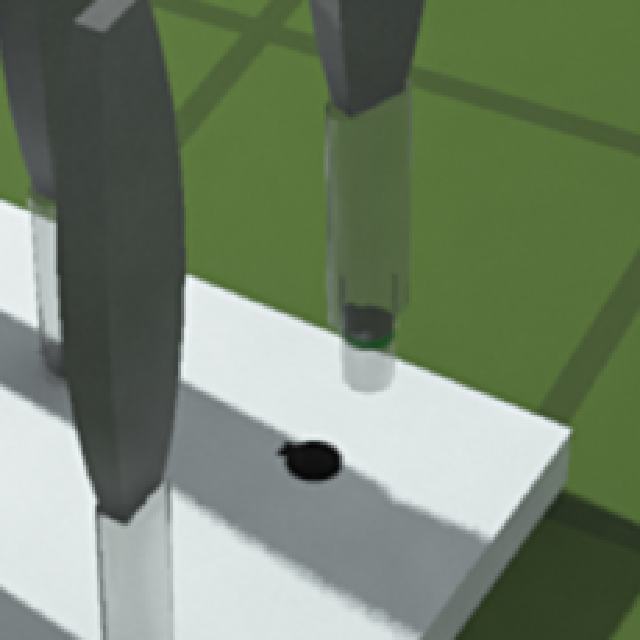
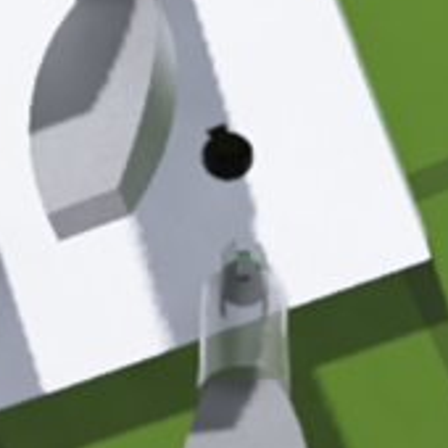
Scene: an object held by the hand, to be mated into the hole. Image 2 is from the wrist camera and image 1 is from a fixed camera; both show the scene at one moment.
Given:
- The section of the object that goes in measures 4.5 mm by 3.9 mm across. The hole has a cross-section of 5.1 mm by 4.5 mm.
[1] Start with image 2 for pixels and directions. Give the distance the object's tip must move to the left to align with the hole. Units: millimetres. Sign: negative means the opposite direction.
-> 1.3
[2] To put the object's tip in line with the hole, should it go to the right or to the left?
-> left
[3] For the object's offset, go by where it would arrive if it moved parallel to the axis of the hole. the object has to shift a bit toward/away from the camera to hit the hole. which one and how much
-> toward, 4.4 mm
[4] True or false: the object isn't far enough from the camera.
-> False
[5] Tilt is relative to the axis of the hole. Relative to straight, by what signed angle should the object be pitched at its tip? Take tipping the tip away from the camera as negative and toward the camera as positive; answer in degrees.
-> +2.6°
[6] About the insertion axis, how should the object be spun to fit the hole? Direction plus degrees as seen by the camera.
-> CCW 20.6°
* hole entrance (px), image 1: (314, 461)
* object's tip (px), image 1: (368, 376)
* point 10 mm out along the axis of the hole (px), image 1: (316, 368)
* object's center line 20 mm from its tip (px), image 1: (368, 162)
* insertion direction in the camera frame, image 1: [0.04, 0.70, 0.71]
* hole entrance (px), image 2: (228, 156)
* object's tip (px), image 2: (243, 260)
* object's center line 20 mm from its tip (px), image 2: (244, 361)
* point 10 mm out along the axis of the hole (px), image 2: (227, 202)
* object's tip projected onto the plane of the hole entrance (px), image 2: (243, 203)
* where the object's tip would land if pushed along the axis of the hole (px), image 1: (363, 486)
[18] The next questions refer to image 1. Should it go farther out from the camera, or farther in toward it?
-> Farther out from the camera, 2.5 mm.
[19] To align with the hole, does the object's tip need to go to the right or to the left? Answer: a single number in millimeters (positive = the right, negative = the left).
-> -3.9
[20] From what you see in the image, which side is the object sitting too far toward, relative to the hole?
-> The right
